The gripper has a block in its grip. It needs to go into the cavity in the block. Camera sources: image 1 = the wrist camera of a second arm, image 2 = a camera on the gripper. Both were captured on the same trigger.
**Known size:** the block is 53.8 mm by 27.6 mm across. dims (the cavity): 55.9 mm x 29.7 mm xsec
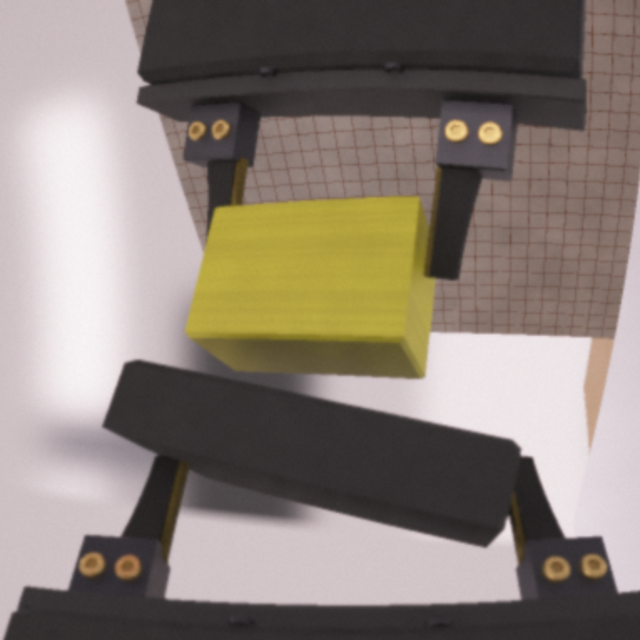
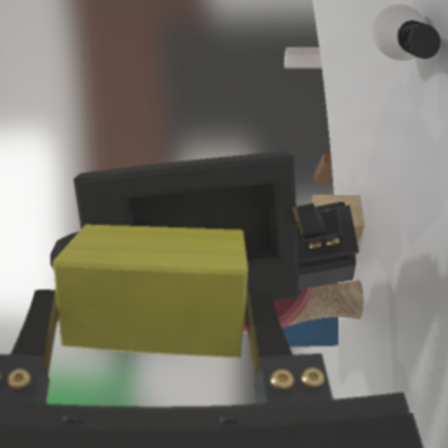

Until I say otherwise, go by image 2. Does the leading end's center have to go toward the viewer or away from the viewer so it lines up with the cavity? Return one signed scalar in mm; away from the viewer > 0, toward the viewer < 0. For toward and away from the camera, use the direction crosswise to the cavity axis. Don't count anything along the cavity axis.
-6
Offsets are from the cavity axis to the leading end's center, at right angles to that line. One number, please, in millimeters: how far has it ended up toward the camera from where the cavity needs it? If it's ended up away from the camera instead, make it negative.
-6 mm
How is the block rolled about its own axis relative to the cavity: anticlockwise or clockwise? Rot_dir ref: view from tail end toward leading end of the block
clockwise
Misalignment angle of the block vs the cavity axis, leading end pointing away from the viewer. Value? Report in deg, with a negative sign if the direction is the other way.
-2
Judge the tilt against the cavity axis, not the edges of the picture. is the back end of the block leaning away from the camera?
yes
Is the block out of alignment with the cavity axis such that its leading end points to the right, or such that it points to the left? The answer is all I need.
right
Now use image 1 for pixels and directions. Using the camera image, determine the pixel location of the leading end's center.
[306, 358]
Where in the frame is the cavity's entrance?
[359, 439]
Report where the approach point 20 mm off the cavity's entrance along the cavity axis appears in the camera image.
[380, 363]
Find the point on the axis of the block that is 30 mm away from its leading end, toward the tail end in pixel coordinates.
[324, 249]
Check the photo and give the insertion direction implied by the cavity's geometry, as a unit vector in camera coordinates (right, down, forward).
[-0.26, 0.94, -0.24]
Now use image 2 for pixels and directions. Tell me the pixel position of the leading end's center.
[163, 264]
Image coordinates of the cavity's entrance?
[205, 229]
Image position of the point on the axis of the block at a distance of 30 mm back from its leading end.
[151, 302]
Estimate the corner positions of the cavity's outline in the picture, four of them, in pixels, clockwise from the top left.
[126, 199], [275, 183], [279, 258], [136, 274]
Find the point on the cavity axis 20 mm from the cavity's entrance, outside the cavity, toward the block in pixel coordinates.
[210, 245]
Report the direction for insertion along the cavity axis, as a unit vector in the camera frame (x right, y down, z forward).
[-0.01, -0.28, 0.96]
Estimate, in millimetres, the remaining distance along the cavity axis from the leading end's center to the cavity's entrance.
15 mm
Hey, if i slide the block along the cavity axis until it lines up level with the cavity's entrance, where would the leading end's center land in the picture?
[163, 250]
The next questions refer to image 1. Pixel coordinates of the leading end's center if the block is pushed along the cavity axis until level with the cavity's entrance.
[288, 418]
